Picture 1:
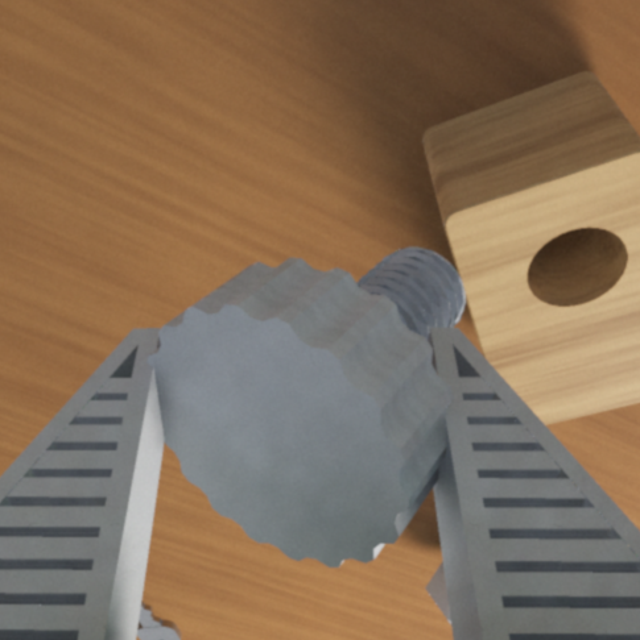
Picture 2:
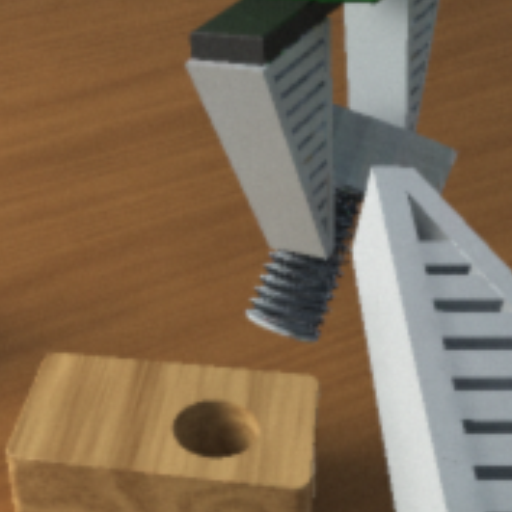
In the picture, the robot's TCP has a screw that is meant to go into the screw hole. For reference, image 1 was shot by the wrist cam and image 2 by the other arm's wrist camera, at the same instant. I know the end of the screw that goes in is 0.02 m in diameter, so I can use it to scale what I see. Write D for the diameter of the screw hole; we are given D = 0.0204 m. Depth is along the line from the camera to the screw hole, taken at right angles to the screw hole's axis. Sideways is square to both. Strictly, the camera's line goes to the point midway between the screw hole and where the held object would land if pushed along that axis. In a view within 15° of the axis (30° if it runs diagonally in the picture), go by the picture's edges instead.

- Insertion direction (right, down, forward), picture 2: [0.06, 0.85, 0.52]
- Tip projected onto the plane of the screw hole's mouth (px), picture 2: [280, 352]
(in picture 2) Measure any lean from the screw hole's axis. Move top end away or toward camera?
toward
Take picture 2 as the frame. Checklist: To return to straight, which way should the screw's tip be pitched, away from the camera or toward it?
The tip should be pitched 27° away from the camera.
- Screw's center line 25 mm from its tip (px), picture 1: [362, 348]
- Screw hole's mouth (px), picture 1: [576, 268]
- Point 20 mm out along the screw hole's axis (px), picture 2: [214, 361]
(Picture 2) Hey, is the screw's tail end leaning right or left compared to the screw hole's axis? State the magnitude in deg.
Right, 20°
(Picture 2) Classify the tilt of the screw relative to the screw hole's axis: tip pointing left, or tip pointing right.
Left
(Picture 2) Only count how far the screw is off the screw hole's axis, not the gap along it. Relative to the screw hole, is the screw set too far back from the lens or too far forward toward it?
Too far back from the lens, 29.7 mm.
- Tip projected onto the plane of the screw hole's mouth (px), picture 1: [417, 267]
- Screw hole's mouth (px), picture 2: [215, 428]
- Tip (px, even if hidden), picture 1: [421, 290]
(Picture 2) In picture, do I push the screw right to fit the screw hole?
No
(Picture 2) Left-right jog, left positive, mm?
15.6 mm
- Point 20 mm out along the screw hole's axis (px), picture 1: [604, 330]
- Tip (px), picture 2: [281, 328]
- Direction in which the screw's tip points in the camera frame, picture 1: [0.55, -0.50, 0.67]
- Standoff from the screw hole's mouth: 0.77 cm
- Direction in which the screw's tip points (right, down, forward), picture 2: [-0.34, 0.93, 0.13]
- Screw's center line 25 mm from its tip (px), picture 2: [316, 236]
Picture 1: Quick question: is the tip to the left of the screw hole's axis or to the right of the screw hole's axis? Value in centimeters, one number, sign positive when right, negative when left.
-3.04
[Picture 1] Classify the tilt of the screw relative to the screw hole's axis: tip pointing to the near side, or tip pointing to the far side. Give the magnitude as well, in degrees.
Far side, 21°
